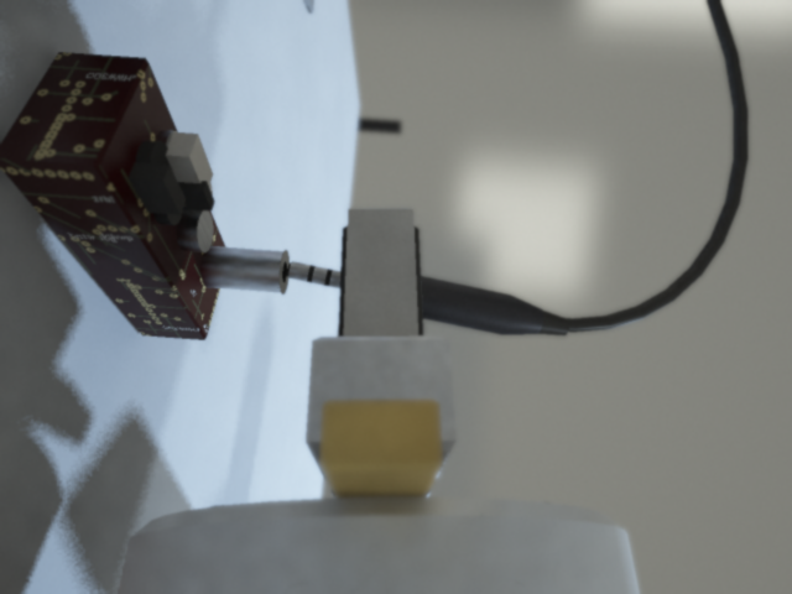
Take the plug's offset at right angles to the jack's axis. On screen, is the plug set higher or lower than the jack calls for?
higher
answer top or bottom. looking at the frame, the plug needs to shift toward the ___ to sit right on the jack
bottom
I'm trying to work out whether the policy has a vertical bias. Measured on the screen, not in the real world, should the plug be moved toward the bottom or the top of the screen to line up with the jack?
Bottom
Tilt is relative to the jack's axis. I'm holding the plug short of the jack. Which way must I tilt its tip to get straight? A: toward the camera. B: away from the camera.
B
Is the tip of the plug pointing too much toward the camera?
Yes
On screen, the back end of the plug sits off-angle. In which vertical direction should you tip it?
Up
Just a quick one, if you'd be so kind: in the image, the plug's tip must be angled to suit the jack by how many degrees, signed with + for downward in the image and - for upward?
+8°
